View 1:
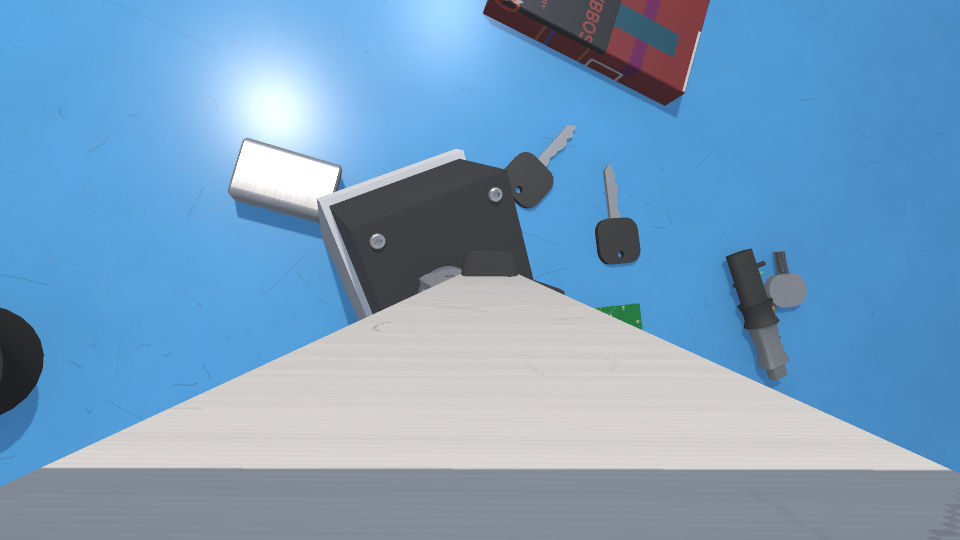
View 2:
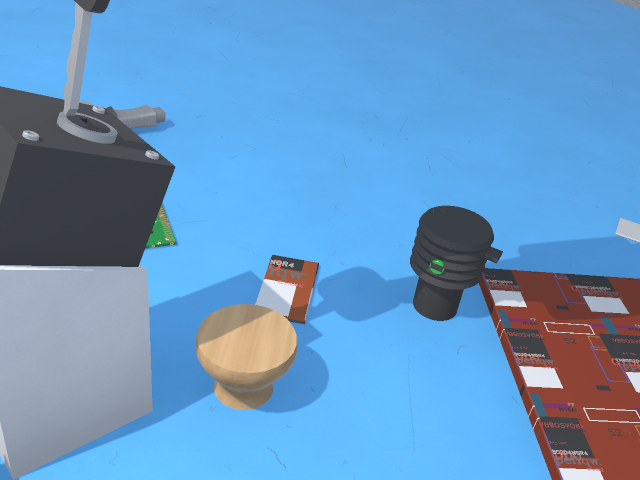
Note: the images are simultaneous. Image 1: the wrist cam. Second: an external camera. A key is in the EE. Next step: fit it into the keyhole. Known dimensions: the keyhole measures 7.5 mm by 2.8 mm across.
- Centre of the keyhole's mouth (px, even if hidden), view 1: [449, 297]
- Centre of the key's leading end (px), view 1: [429, 277]
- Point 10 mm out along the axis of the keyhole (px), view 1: [462, 309]
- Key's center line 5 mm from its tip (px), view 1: [434, 280]
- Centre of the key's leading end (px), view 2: [68, 114]
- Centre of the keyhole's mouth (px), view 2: [88, 123]
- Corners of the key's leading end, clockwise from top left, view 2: [63, 112], [71, 112], [74, 115], [65, 115]
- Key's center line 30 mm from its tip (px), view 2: [83, 8]
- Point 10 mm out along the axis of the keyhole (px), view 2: [98, 92]
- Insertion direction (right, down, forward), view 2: [-0.40, 0.87, 0.30]
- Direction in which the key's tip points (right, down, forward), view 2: [-0.29, 0.85, 0.43]
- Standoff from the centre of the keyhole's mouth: 3 mm
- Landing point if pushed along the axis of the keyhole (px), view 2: [65, 123]
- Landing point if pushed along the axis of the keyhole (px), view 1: [426, 274]
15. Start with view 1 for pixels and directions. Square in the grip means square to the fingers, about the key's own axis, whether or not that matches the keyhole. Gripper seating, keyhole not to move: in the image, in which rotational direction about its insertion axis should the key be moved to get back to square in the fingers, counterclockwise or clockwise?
Clockwise
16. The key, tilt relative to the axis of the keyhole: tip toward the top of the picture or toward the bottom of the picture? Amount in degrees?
Down, 9.0°
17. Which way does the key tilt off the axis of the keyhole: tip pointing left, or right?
Right
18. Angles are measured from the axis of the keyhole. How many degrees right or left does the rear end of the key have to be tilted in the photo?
3.5° right.
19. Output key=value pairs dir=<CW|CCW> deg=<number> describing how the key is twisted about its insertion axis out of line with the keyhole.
dir=CW deg=6.9
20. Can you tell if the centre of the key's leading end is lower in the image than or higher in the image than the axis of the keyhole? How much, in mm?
Higher, 8 mm
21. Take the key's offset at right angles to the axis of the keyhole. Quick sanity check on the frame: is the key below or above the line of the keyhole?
Above
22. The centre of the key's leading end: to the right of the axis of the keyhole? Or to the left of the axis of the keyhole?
Left
